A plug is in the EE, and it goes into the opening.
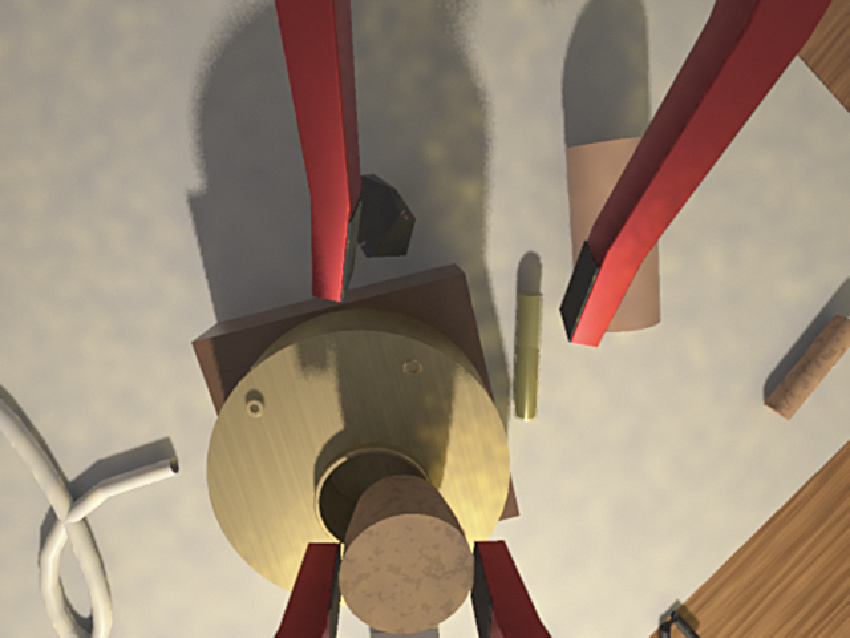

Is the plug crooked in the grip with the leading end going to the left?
yes
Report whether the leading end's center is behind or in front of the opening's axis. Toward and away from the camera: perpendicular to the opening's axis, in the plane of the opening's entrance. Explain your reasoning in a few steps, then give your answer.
Leading end at (400, 517), opening at (374, 503)
Gap along the axis ≈ 2.7 mm
Pushed straight in, it lands at (400, 511)
Its miss has a component of 9.1 px away from the viewer
Scale that way ≈ 3.05 px/mm
Offset = 9.1 / 3.05 = 3.0 mm
Answer: behind
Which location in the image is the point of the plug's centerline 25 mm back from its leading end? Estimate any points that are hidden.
(408, 575)
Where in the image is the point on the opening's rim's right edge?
(429, 502)
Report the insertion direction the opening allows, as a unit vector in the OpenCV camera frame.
[-0.07, -0.22, 0.97]
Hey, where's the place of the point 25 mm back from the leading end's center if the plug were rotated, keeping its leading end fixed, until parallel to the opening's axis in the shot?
(403, 575)
